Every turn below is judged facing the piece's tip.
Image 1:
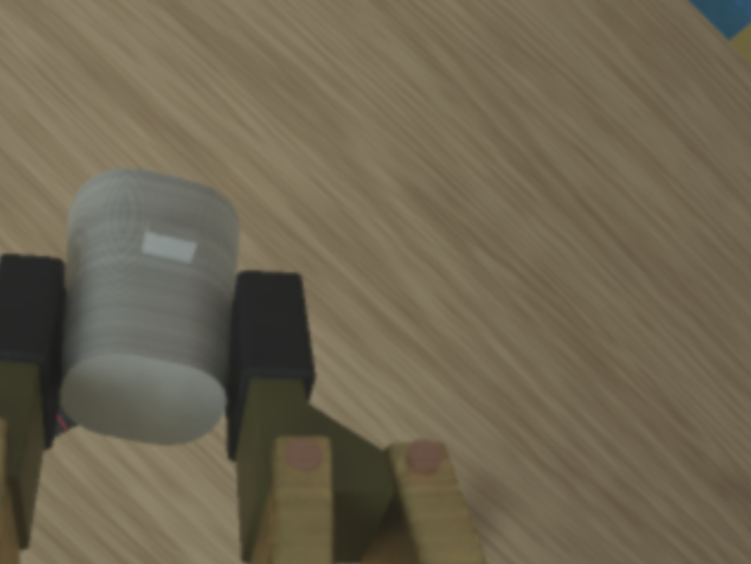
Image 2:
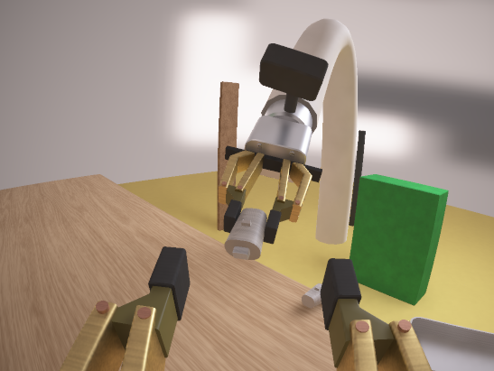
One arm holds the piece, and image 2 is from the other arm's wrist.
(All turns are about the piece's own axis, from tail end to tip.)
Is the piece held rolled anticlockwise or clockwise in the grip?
anticlockwise
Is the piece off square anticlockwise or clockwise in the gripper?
anticlockwise
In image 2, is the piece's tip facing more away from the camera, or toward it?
toward
